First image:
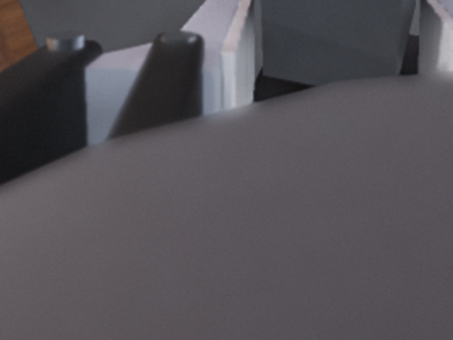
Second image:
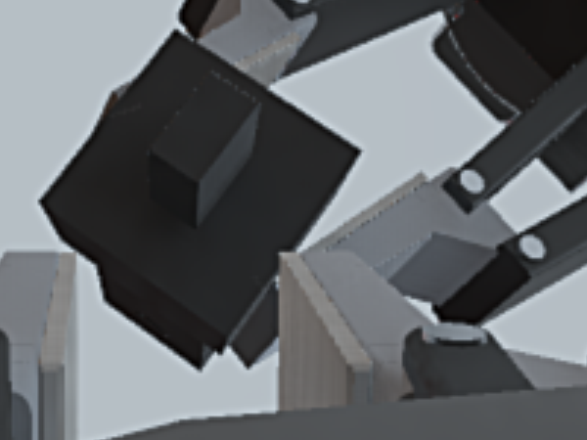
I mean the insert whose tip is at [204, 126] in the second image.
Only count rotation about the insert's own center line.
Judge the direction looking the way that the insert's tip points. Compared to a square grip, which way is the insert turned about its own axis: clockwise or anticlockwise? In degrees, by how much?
clockwise, 15.9 deg
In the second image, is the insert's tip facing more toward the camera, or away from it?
toward
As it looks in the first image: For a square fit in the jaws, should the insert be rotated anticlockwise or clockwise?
anticlockwise
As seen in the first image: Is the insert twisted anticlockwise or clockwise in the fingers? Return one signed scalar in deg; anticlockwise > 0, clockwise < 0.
-15.9
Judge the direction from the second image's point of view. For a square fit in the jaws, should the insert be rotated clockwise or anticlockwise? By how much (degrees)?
clockwise, 15.9 deg
